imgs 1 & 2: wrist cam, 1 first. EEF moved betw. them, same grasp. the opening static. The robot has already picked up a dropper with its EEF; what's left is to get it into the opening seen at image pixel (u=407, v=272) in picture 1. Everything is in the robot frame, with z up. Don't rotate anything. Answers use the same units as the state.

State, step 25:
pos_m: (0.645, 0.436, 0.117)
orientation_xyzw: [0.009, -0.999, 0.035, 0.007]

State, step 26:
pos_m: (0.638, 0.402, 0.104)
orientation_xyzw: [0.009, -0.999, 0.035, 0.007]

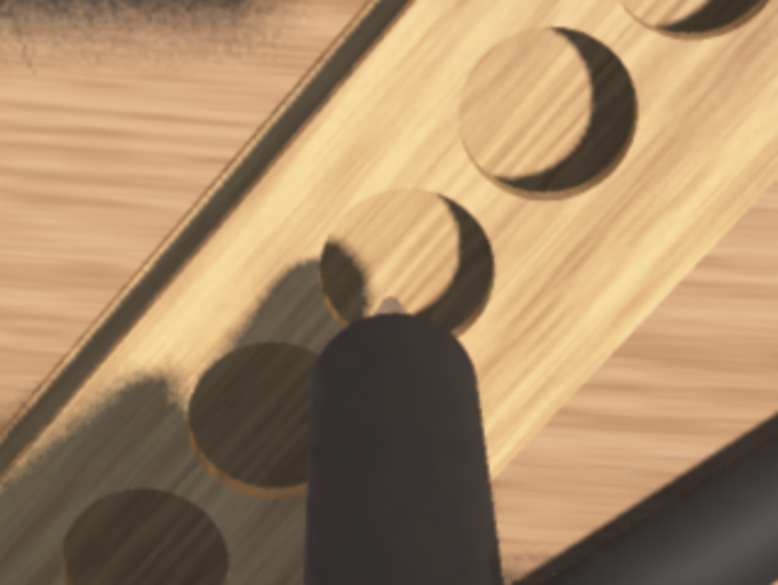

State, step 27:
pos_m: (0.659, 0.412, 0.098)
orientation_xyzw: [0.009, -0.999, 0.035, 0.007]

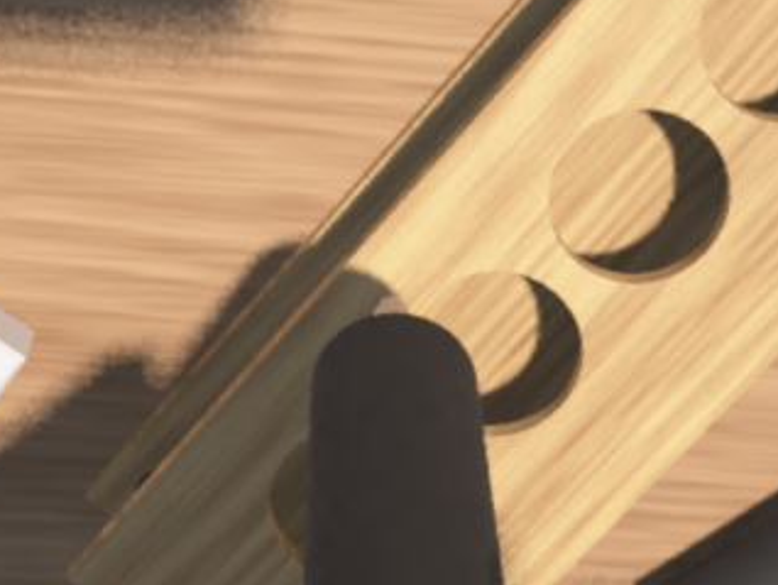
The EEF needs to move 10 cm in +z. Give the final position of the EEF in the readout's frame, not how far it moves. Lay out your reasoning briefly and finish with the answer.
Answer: Now at (0.659, 0.412, 0.098)
Move by (0.000, 0.000, 0.100)
x: 0.659 + 0.000 = 0.659
y: 0.412 + 0.000 = 0.412
z: 0.098 + 0.100 = 0.198
So: (0.659, 0.412, 0.198)
